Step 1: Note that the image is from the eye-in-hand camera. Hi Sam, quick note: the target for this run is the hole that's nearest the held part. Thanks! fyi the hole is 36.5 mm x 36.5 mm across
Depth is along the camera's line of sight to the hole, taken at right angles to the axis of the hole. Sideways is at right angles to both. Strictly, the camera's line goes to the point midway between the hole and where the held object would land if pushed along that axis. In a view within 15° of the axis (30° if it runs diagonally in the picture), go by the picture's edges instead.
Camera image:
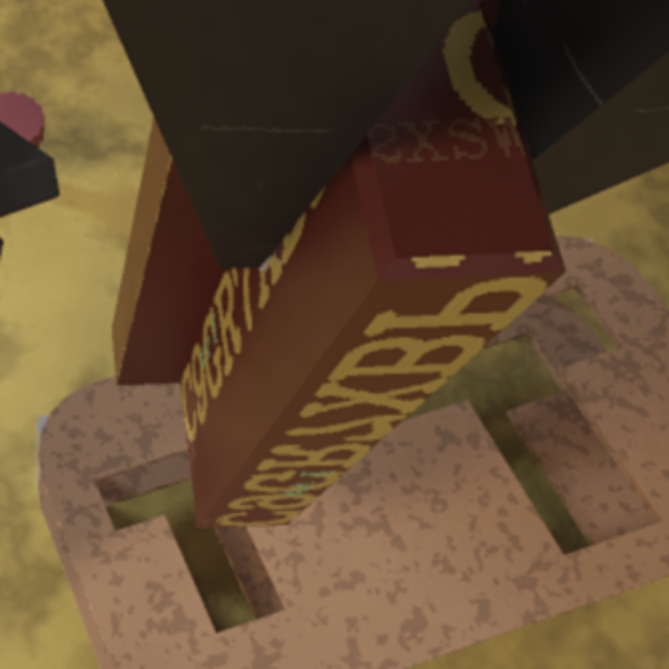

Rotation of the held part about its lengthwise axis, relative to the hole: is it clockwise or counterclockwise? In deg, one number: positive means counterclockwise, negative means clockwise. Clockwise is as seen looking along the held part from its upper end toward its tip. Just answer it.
-17.0
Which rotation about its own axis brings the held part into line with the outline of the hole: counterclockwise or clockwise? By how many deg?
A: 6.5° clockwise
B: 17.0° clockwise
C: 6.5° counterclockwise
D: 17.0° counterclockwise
D
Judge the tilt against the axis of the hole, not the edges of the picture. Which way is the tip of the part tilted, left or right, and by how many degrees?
Left, 1.5 degrees
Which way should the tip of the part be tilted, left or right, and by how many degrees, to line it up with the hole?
Right, 1.5 degrees
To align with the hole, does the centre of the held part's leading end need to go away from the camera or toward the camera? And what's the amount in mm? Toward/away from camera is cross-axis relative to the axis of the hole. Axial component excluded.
Toward, 5 mm
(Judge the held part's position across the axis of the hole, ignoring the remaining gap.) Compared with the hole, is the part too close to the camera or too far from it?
Too far
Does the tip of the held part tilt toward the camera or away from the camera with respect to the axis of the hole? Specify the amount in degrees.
Away, 1.5°
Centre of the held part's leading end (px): (226, 423)
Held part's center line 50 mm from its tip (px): (306, 287)
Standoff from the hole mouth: 41 mm
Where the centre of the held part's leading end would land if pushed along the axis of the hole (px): (190, 494)
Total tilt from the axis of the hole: 2.1°
